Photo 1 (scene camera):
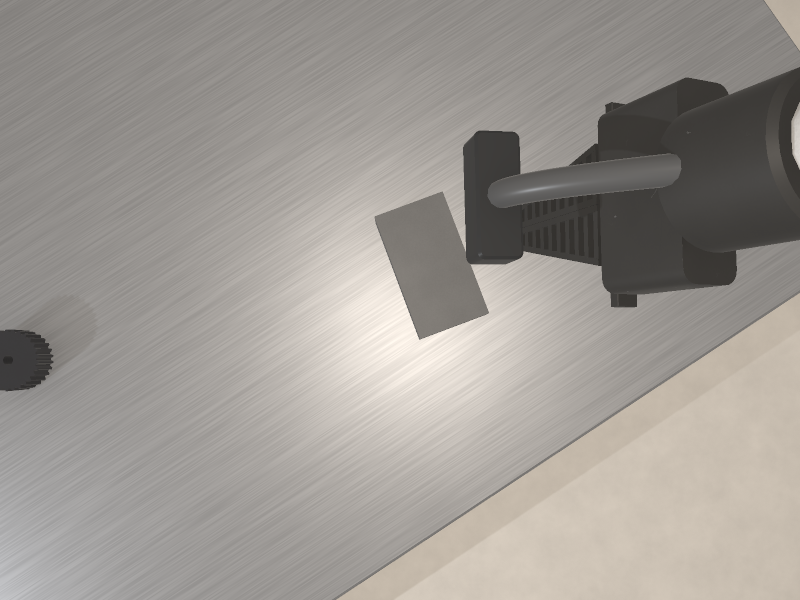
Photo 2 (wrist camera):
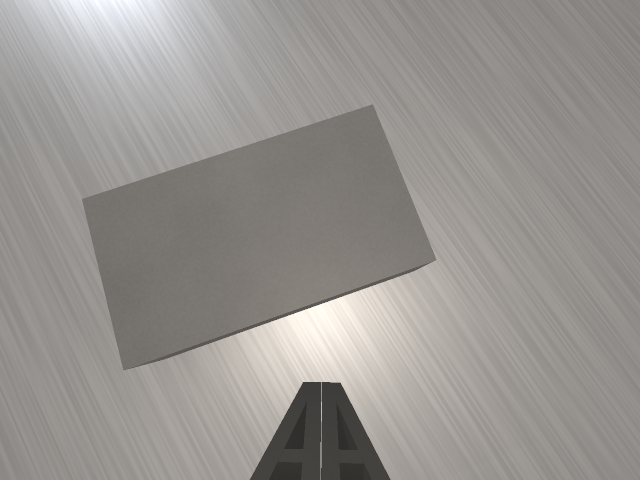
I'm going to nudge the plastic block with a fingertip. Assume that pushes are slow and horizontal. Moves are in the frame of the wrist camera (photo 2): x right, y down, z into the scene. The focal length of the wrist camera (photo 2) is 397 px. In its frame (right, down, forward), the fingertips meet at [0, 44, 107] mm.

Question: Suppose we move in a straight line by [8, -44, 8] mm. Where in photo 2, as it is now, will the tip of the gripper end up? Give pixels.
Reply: [347, 239]

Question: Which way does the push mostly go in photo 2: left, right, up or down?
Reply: up

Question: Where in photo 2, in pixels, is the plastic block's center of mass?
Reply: [263, 238]

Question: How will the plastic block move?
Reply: It slides, and turns counterclockwise by about 25° (seen from above).

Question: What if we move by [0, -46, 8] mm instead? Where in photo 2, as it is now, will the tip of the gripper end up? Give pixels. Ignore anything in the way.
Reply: [321, 234]

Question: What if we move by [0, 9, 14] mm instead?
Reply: [321, 414]
